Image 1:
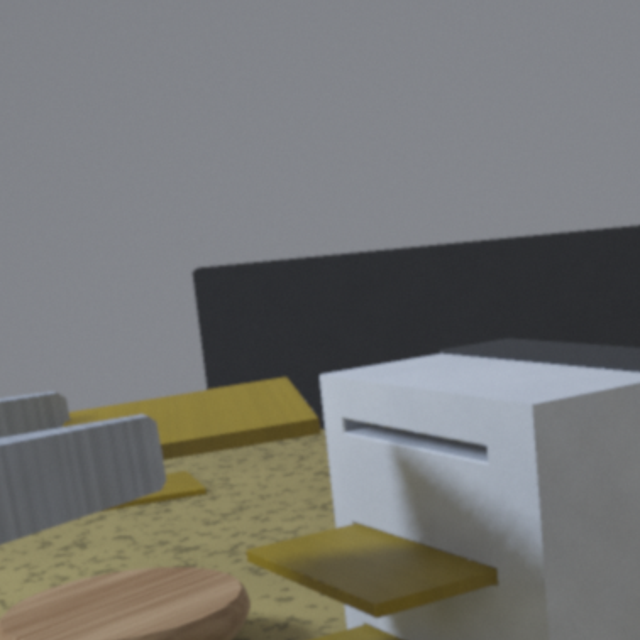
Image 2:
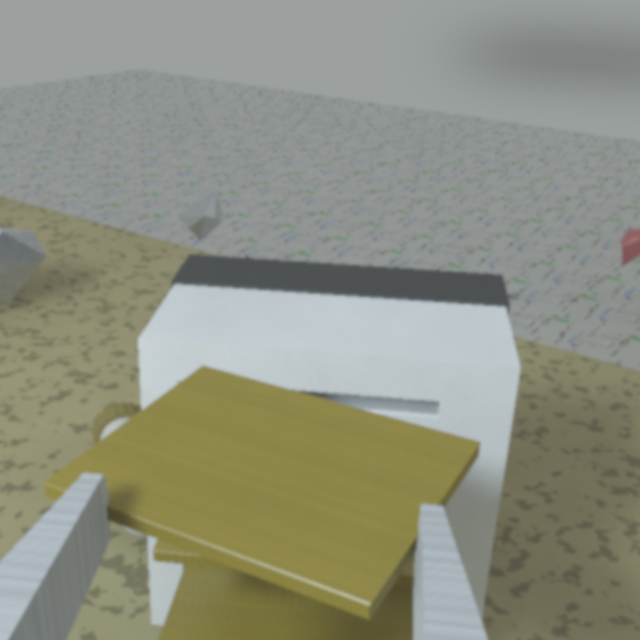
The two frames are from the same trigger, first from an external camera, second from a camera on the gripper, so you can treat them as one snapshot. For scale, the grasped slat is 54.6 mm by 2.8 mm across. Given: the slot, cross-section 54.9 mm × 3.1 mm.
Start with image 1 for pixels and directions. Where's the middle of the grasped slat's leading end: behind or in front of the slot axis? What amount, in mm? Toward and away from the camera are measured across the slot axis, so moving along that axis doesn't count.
In front, 9.1 mm
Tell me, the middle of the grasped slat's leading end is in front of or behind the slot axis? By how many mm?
In front, 9.1 mm
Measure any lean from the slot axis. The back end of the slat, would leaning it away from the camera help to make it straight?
No
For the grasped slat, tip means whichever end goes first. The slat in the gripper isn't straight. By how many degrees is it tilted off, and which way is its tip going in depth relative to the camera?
21°, tip toward the camera
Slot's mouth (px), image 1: [408, 438]
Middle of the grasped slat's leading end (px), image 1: [302, 402]
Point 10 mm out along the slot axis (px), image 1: [366, 447]
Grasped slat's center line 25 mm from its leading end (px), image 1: [169, 424]
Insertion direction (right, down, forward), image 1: [0.84, -0.19, 0.50]
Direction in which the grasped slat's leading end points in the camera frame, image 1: [0.97, -0.17, 0.16]
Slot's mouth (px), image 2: [307, 398]
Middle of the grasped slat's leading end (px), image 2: [332, 406]
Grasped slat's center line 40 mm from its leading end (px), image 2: [211, 527]
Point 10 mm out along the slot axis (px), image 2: [301, 421]
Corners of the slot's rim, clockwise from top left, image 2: [179, 381], [439, 402], [437, 416], [179, 395]
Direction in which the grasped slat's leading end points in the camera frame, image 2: [0.48, -0.41, 0.77]
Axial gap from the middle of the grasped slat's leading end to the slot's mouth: 26.6 mm
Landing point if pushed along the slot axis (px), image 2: [342, 346]
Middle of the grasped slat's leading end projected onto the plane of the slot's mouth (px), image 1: [420, 380]
